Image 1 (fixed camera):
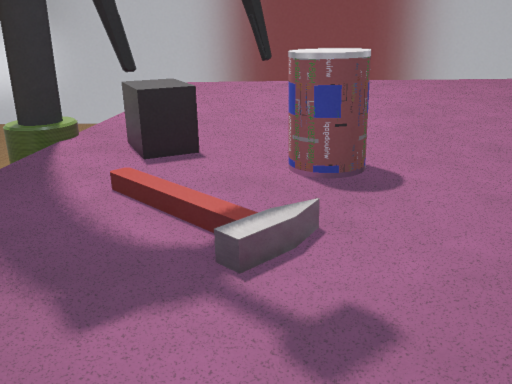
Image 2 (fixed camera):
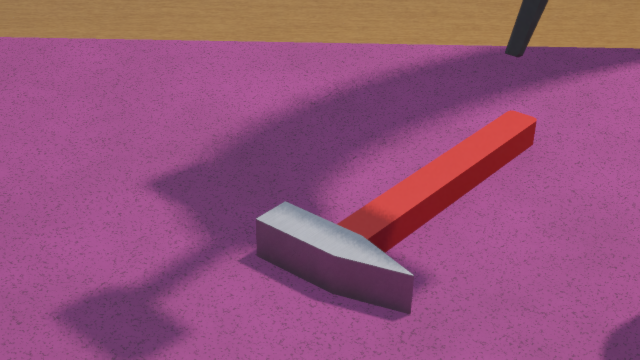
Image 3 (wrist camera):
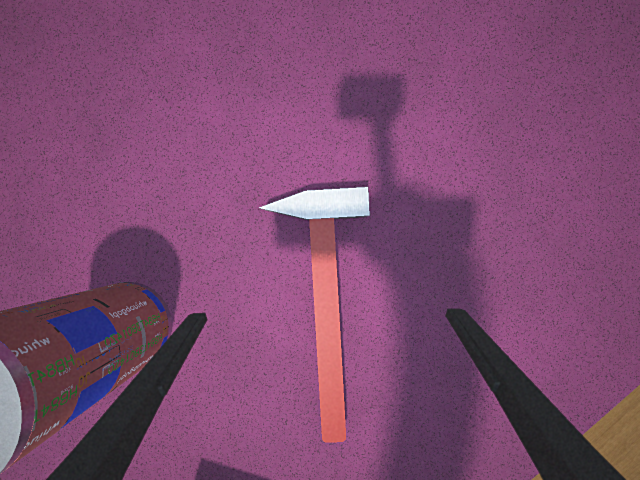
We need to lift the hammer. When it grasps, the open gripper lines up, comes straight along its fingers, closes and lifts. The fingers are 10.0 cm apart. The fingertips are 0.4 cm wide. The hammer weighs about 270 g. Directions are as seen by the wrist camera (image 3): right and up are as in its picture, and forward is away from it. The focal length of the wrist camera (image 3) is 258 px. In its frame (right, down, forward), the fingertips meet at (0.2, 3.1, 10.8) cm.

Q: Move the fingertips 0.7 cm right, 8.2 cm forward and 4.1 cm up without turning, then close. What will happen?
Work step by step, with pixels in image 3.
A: Open fingertips: (265, 227) and (401, 224)
Their height above the table: 2.7 cm
Way in: clear.
Between the pads: nothing. They close 1.0 cm short of it.
Answer: The fingers miss it, and close on air.

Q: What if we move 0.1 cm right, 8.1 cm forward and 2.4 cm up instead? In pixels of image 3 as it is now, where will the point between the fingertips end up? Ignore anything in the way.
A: (324, 248)

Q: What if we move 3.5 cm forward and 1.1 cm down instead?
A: (324, 315)
